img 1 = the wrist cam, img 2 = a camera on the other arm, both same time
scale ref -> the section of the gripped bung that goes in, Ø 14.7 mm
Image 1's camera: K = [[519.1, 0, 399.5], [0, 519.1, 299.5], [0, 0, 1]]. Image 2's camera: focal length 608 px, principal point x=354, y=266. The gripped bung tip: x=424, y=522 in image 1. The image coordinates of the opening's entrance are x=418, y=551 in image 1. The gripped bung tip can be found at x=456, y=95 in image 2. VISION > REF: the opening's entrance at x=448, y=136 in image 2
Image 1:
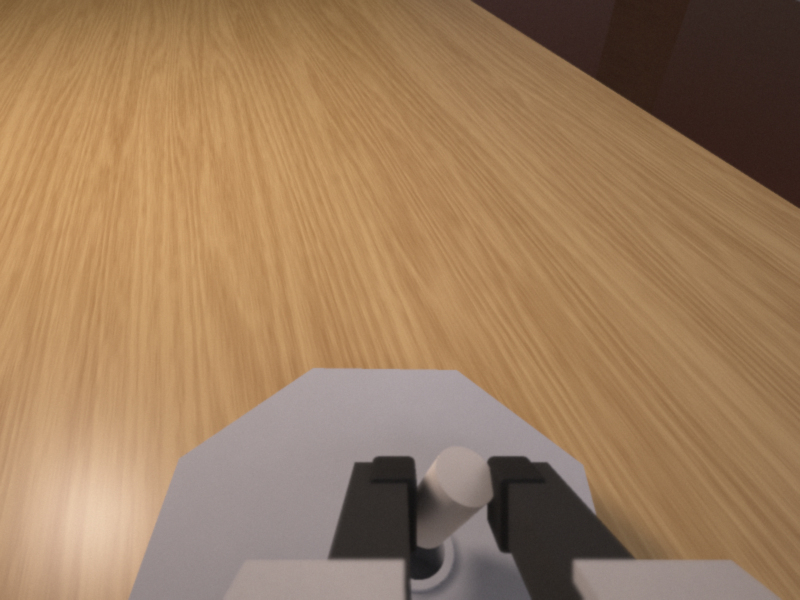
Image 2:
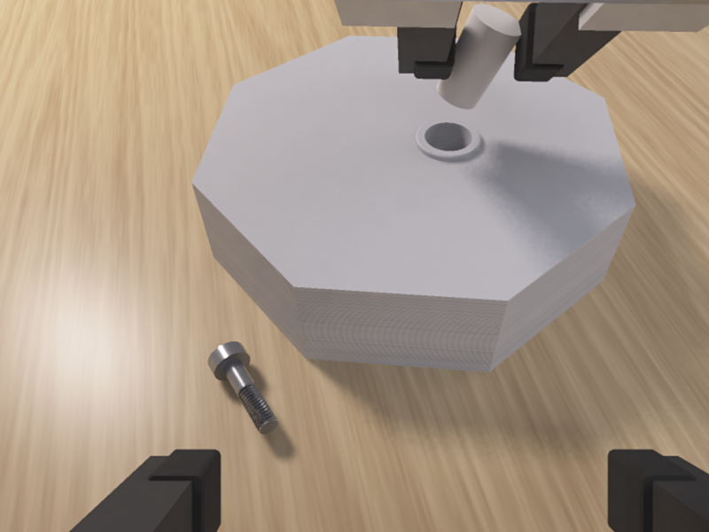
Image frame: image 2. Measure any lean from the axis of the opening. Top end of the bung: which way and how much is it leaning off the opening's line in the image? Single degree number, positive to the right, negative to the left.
21°
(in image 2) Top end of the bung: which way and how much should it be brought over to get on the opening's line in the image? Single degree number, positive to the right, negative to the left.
-21°
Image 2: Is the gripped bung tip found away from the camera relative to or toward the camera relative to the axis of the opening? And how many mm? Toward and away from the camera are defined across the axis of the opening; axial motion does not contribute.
away, 2 mm
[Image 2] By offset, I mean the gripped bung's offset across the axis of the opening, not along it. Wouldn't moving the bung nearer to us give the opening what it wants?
Yes
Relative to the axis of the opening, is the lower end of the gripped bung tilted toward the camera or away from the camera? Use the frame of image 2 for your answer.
toward
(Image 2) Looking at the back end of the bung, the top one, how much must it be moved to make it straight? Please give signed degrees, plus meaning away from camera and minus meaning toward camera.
-4°
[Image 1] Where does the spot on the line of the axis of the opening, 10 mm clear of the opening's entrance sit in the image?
x=419, y=536
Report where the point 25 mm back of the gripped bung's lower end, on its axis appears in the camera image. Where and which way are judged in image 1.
x=464, y=476
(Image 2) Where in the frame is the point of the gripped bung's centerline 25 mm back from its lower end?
x=497, y=21
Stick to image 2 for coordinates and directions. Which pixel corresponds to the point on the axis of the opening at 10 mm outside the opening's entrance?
x=451, y=109
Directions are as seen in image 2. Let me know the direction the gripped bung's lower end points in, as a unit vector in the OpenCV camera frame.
[-0.34, 0.63, 0.70]
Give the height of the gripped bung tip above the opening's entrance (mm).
14 mm
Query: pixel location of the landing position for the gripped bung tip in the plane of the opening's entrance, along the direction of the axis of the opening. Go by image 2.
x=452, y=132
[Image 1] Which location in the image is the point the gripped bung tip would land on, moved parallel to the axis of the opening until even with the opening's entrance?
x=422, y=543
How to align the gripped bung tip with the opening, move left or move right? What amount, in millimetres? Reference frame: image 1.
left, 1 mm
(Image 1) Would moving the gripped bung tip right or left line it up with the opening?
left
